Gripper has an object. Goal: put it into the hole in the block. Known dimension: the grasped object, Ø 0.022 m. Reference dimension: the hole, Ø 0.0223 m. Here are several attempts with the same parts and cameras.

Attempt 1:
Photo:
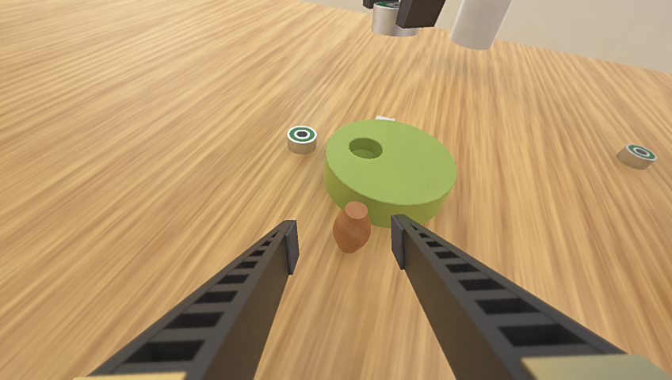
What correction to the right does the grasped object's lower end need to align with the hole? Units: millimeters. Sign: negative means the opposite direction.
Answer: -2

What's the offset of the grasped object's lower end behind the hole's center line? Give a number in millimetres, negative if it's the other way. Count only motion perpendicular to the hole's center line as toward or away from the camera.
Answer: -2

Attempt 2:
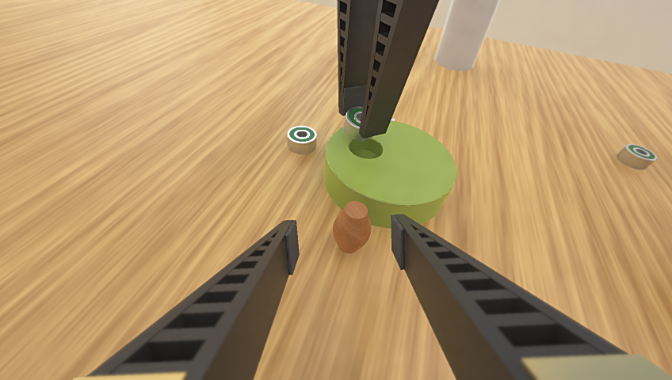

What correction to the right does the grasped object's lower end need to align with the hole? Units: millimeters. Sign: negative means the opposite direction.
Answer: 7

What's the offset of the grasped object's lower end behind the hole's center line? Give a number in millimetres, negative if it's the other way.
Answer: 13

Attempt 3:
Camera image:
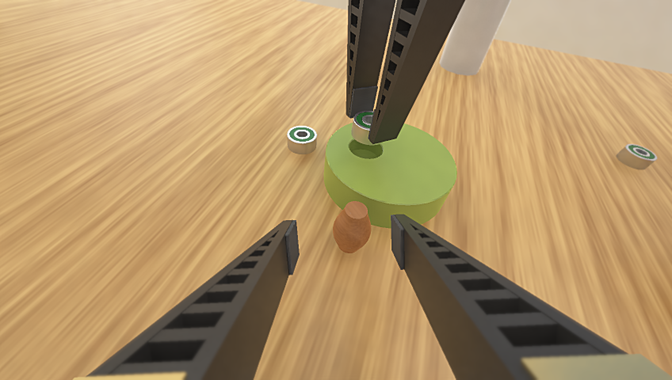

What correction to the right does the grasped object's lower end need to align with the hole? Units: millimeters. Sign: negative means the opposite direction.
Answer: 0

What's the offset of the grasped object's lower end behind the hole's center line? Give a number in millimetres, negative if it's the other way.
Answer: 0

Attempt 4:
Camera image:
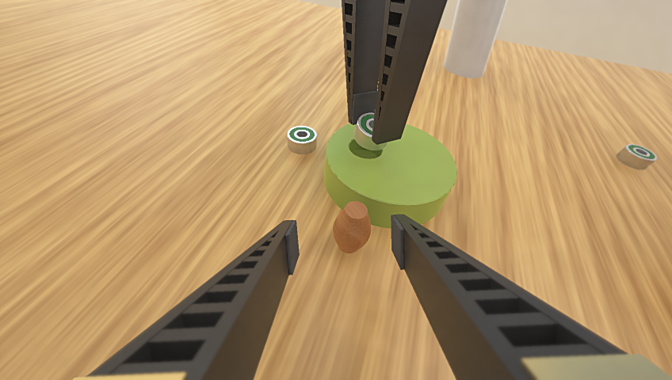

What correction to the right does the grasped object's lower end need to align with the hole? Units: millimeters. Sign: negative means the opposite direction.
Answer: -2

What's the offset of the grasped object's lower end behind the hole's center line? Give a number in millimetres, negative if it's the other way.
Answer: -1
